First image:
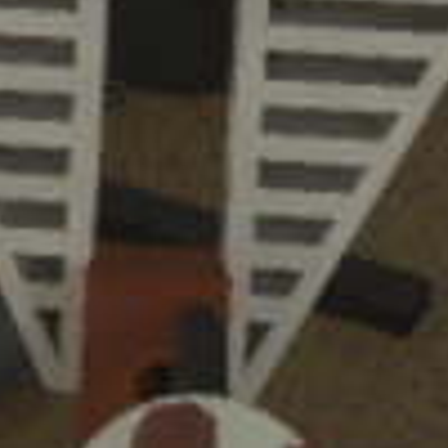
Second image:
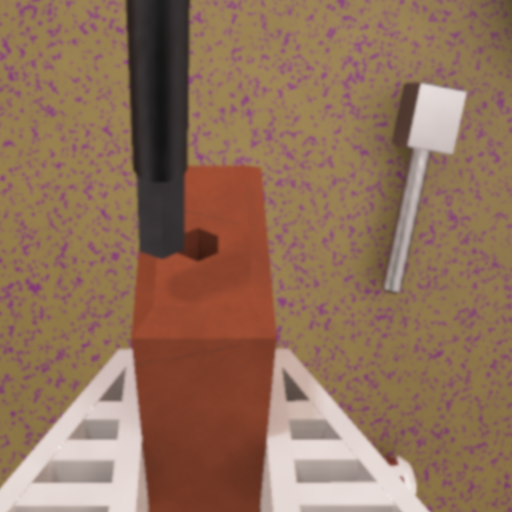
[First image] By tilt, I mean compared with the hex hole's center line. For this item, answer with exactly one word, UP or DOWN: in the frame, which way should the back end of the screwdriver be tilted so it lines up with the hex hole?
UP
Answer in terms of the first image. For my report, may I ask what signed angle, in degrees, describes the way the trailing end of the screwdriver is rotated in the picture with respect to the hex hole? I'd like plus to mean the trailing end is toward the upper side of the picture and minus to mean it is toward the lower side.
-3°
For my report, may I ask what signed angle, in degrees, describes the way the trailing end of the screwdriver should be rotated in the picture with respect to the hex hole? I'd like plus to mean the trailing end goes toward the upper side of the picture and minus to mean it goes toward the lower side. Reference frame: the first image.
+3°
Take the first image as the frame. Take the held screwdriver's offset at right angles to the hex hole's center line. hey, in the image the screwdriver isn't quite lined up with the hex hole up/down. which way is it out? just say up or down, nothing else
up
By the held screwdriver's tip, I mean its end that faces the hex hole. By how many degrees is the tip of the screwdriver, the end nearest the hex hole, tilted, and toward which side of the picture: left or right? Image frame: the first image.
2° to the right
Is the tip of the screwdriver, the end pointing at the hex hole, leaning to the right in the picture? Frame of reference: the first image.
Yes
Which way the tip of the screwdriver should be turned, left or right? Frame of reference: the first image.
It should be turned to the left.
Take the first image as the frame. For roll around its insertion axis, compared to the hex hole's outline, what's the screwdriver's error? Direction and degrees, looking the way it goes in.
Counterclockwise 4°
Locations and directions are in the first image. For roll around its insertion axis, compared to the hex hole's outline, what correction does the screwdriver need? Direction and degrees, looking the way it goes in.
Clockwise 4°
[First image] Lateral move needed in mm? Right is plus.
-4.1 mm
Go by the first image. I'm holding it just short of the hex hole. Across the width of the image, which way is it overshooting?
To the right.
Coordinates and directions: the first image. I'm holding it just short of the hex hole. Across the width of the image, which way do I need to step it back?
To the left.
